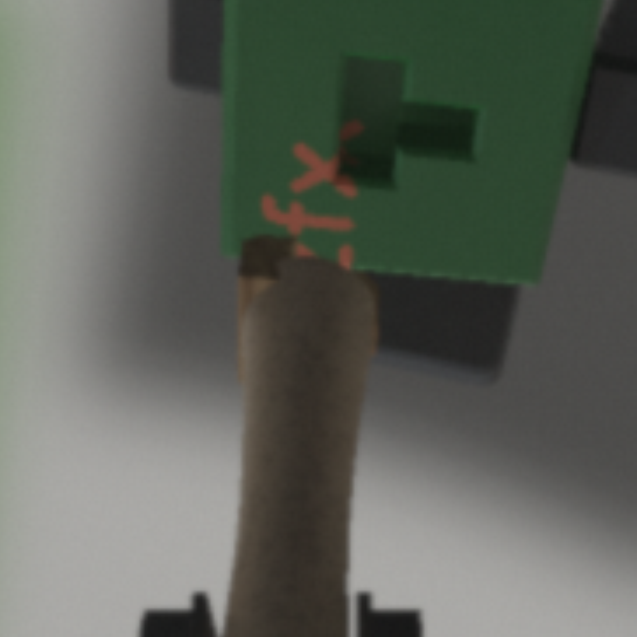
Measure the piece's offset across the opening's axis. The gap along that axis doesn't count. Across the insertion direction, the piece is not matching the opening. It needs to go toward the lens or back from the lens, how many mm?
Toward the lens, 3.3 mm.

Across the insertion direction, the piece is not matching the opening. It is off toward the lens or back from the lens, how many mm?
Back from the lens, 3.3 mm.

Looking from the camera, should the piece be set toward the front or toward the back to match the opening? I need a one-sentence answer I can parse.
It should be set toward the front.

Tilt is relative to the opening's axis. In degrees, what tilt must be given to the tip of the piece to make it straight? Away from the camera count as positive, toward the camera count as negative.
+1.9°

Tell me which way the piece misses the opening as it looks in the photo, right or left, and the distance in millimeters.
Left, 10.9 millimeters
